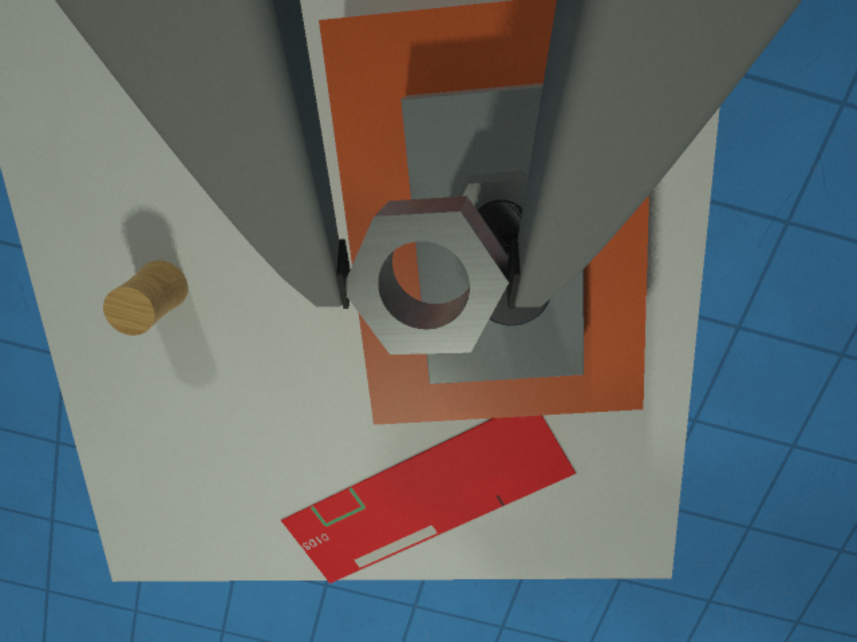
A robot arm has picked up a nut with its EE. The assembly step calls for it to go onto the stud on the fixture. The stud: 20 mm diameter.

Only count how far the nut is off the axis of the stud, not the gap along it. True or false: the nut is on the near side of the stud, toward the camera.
True

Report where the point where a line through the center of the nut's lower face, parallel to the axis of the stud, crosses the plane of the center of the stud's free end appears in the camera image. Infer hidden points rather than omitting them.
[434, 262]

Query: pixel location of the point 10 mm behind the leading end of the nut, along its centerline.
[428, 276]

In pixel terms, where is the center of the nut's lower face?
[433, 264]

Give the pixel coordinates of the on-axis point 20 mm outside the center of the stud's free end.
[519, 320]

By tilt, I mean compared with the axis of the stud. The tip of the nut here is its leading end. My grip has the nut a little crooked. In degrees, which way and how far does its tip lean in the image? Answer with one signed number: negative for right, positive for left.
-5°

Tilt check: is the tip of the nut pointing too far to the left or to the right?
right

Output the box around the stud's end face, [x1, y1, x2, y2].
[476, 255, 549, 324]

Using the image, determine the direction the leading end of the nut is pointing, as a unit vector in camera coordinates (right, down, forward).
[0.14, -0.36, 0.92]

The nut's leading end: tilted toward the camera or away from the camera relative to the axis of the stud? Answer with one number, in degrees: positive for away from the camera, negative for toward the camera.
1
